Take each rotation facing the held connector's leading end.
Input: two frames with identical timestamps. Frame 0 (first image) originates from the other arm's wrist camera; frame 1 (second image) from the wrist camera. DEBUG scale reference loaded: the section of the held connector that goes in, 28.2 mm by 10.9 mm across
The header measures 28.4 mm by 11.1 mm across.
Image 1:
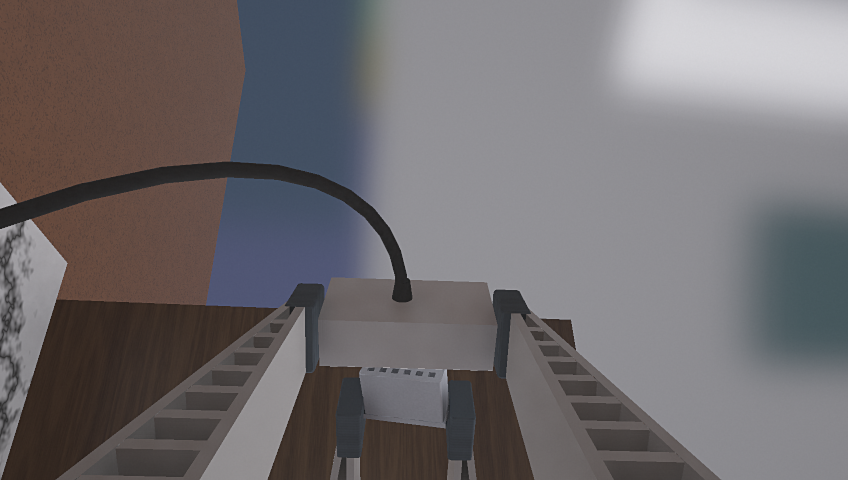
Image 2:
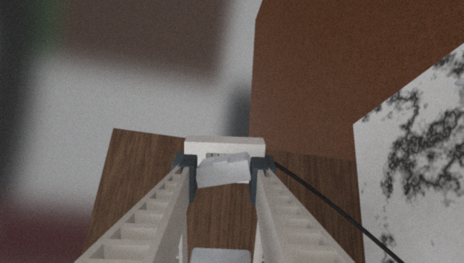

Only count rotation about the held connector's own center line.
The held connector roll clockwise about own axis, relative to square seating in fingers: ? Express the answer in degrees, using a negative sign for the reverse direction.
14

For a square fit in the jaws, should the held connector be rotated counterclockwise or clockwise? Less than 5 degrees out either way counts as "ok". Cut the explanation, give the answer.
Counterclockwise
